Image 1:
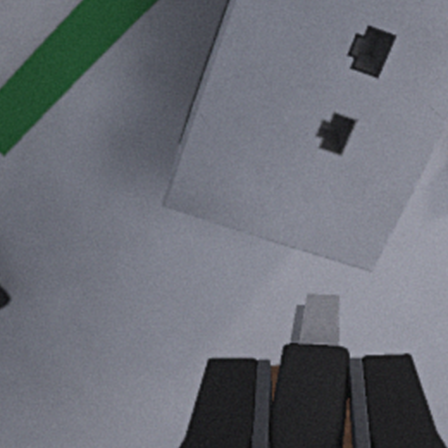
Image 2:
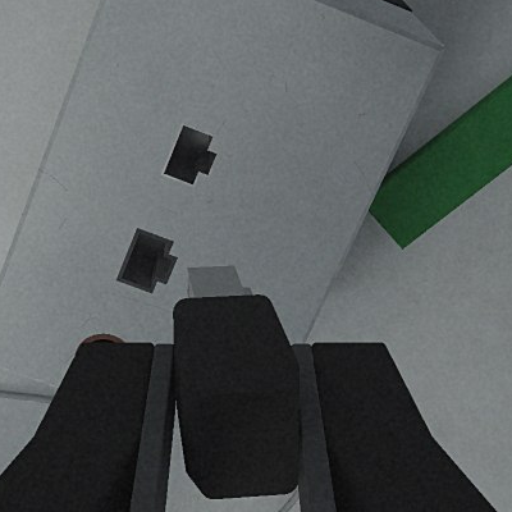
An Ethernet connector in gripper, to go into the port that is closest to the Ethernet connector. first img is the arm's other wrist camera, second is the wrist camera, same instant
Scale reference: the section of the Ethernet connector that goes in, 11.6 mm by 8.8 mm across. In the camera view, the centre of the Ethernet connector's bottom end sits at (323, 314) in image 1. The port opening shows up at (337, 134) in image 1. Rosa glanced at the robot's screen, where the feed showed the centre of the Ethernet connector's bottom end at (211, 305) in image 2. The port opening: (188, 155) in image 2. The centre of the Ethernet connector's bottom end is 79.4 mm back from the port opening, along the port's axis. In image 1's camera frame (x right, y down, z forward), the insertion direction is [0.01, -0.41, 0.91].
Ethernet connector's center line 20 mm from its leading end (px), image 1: (313, 387)
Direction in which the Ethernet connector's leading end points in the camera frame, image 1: [0.13, -0.49, 0.86]
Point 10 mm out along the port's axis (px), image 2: (186, 169)
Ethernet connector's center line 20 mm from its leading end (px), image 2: (227, 364)
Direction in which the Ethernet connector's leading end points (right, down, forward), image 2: [-0.12, -0.20, 0.97]
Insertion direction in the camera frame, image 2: [0.00, -0.30, 0.96]
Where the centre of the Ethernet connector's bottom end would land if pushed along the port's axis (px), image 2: (218, 140)
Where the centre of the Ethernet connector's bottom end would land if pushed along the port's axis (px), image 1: (315, 145)
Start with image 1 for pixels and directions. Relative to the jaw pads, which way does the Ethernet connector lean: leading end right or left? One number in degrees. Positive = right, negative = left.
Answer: 7
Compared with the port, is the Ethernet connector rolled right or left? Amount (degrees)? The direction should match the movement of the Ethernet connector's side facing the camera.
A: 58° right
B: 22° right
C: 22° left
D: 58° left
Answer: C
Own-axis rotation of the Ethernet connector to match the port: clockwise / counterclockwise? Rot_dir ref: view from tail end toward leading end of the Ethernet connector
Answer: Clockwise
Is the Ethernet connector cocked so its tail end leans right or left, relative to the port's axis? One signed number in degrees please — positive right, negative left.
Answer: -7
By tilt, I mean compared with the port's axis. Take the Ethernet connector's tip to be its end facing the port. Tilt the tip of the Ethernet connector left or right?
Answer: Left
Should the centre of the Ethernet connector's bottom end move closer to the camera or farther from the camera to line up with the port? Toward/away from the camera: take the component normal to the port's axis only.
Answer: Closer
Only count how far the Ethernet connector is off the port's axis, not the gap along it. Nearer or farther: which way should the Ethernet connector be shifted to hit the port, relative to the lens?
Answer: Nearer
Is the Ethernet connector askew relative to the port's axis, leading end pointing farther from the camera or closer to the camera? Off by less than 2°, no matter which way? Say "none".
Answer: Closer
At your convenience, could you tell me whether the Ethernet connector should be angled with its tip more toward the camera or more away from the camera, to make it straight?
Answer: Away
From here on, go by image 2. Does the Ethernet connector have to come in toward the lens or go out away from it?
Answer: out
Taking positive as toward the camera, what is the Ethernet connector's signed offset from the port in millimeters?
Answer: +4 mm
